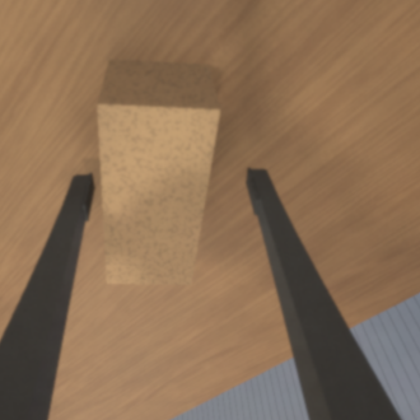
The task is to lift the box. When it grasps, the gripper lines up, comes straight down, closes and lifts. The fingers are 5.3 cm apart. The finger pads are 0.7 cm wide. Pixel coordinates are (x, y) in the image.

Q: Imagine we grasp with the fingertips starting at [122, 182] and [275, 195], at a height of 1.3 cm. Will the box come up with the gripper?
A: No.
